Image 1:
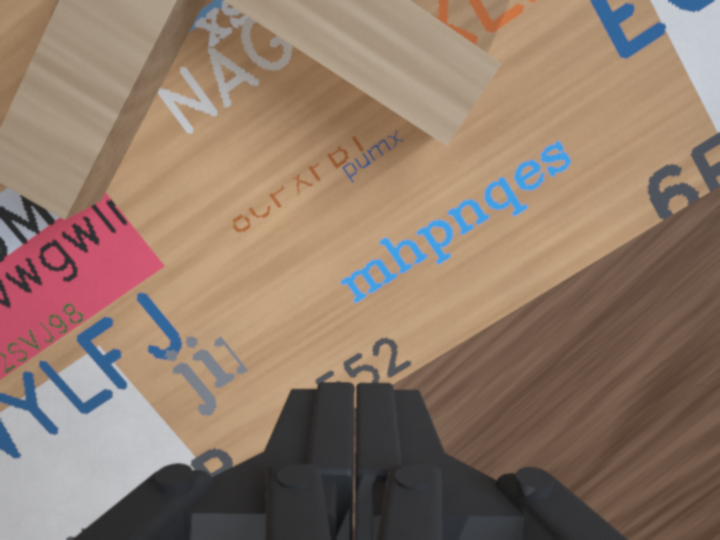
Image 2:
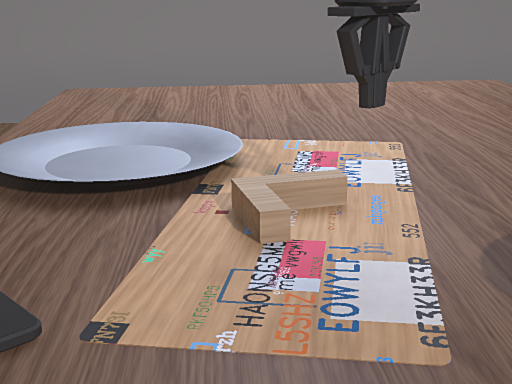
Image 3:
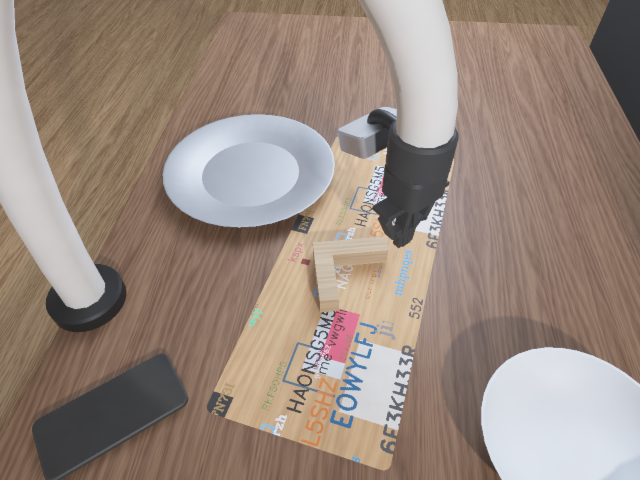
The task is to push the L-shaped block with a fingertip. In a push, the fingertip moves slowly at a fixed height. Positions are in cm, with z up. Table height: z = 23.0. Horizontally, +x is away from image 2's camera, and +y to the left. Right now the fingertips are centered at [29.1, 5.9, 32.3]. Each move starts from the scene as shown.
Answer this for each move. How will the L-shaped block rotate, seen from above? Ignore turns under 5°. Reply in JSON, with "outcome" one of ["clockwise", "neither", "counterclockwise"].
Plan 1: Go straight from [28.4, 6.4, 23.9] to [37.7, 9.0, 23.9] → {"outcome": "counterclockwise"}
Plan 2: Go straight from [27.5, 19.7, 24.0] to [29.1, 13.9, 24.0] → {"outcome": "counterclockwise"}
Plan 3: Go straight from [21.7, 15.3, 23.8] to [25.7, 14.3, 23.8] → {"outcome": "neither"}
